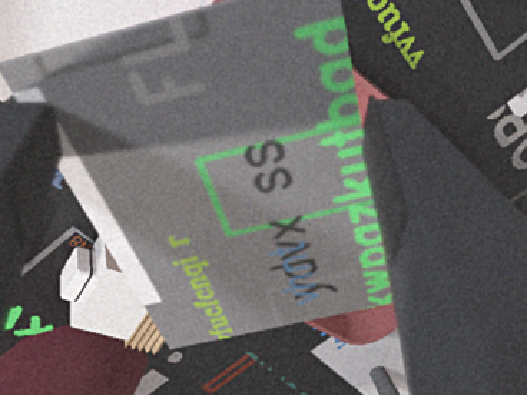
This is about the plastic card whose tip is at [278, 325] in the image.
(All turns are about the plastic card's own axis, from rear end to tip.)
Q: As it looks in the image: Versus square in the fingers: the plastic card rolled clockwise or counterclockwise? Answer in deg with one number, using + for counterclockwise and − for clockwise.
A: 6
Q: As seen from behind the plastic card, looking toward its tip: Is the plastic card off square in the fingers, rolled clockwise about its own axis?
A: No
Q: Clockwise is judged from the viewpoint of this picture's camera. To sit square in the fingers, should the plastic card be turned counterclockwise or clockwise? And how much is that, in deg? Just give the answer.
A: Clockwise, 6°
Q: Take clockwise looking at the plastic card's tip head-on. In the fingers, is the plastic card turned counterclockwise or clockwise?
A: Clockwise
